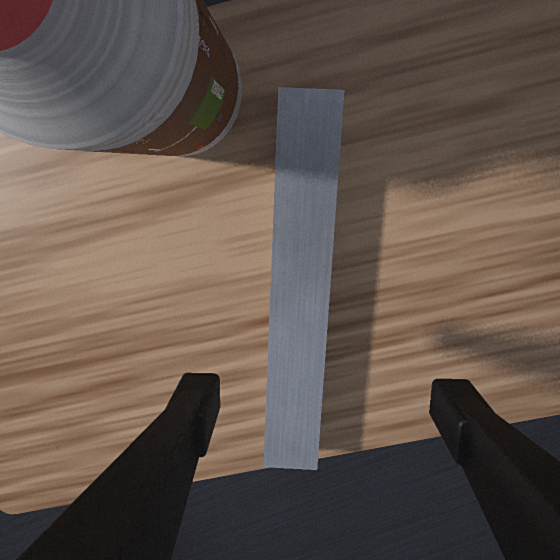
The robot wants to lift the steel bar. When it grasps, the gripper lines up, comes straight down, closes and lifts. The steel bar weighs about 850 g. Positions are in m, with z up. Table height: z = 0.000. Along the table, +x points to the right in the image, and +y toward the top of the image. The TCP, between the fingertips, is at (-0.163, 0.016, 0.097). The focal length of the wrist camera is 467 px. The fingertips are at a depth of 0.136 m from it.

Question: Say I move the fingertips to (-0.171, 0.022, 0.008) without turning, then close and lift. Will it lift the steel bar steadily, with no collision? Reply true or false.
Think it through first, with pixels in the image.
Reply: Open fingertips: (231, 290) and (361, 292)
Their height above the table: 0.008 m
Way in: clear.
The fingers overlap it by 0.016 m from their tips.
Width at the pads: 0.025 m
Once gripped, the pads press on it head-on.
Weight: about 850 g
Center of mass: (299, 290), 0.001 m horizontally from the middle of where it's gripped
The pads can hold that.
Answer: true
